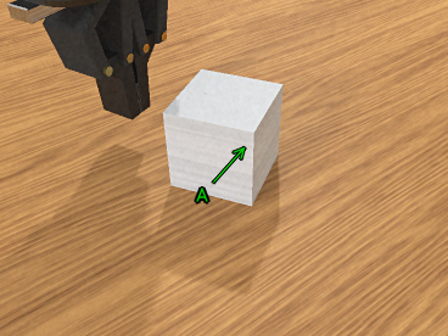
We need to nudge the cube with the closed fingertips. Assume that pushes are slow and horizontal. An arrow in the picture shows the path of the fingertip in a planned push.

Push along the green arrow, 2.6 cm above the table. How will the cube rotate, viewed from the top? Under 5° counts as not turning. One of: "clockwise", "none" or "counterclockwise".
counterclockwise
